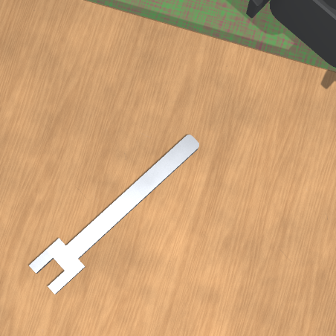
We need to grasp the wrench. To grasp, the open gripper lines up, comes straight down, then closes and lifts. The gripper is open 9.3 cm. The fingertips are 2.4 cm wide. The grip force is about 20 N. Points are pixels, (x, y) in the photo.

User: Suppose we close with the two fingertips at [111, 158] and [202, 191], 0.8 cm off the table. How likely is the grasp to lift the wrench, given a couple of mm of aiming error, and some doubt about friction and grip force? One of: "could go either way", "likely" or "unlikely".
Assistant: could go either way
